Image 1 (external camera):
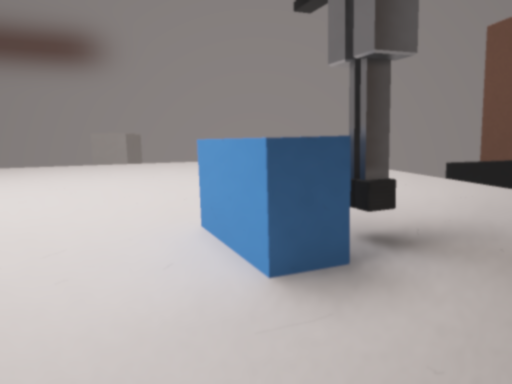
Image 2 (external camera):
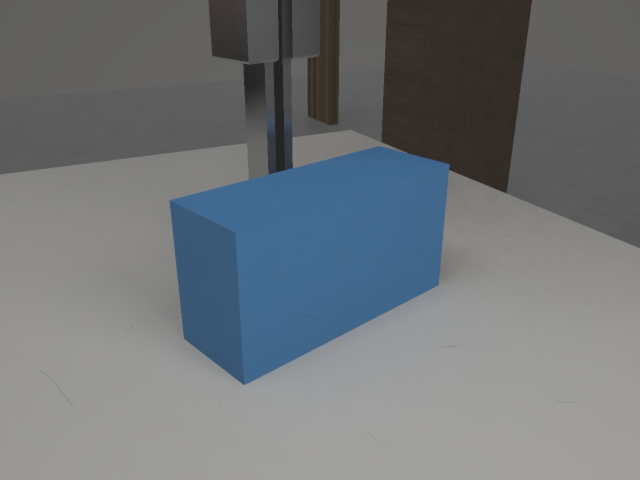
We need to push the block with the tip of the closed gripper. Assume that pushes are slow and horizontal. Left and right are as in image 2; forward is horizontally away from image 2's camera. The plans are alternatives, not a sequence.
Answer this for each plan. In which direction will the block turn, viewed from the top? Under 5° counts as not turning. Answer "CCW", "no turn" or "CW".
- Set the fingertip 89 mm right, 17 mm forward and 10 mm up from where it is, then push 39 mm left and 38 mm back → no turn
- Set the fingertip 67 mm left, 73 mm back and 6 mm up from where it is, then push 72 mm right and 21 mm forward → CCW
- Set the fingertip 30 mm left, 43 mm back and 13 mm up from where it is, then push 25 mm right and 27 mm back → CCW
